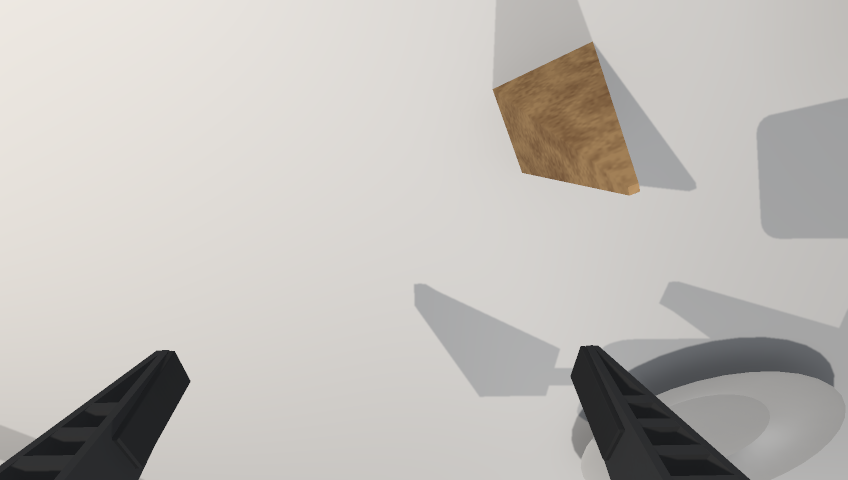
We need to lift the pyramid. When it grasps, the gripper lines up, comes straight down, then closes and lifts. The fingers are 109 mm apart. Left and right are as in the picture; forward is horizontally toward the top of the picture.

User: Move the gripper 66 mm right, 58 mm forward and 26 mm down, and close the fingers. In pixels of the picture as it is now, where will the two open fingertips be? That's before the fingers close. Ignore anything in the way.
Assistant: [420, 127] and [844, 127]

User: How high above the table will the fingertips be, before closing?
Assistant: 65 mm

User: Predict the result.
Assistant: The fingers miss it, and close on air.
